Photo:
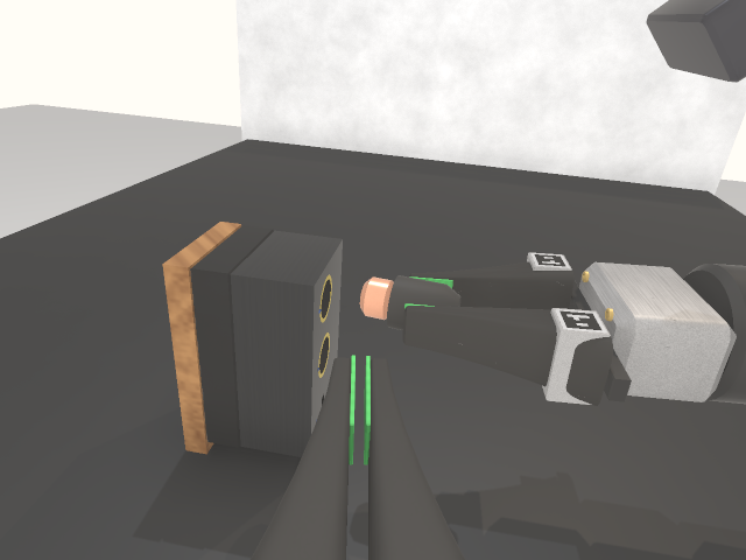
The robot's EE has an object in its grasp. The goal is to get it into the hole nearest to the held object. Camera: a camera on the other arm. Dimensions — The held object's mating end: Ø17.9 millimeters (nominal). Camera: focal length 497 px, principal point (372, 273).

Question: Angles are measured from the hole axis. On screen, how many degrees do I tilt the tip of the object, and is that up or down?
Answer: 3°, down

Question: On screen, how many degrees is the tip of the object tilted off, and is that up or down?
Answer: 3°, up

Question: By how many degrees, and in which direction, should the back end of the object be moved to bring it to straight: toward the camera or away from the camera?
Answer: 7°, away from the camera

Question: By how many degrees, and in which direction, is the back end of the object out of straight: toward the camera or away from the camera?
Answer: 7°, toward the camera

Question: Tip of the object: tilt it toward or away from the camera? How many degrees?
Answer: Toward, 7°

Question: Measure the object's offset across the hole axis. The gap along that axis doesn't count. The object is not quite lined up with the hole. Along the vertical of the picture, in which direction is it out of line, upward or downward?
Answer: Upward
